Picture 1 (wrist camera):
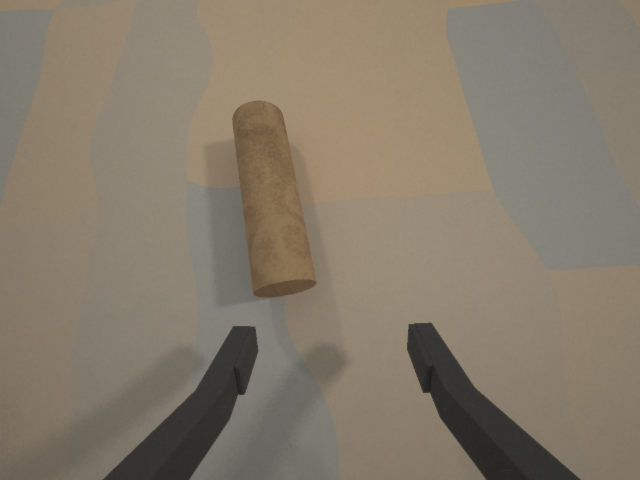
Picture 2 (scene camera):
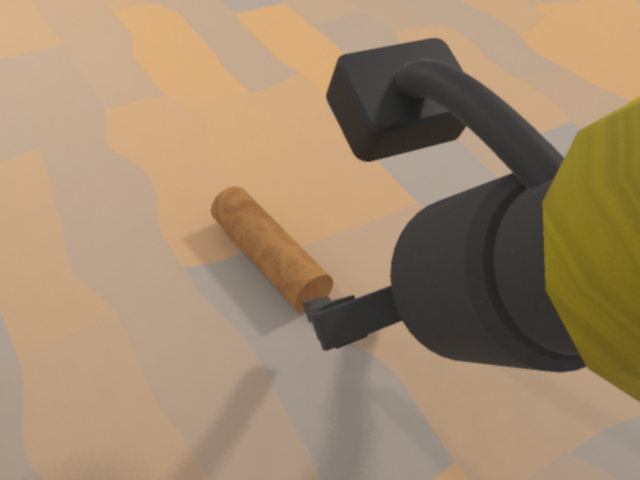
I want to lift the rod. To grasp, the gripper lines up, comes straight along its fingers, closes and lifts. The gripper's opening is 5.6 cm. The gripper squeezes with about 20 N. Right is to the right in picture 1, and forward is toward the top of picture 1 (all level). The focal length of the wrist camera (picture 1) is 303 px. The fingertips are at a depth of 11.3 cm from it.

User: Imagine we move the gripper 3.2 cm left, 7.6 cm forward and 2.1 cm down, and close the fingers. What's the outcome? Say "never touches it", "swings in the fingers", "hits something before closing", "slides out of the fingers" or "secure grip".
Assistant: secure grip

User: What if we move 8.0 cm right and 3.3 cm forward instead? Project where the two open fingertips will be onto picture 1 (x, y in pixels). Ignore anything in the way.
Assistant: (460, 252) and (602, 249)

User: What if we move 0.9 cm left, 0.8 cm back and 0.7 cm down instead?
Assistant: (236, 362) and (381, 360)

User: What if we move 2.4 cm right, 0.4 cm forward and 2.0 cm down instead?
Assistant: (321, 330) and (450, 328)
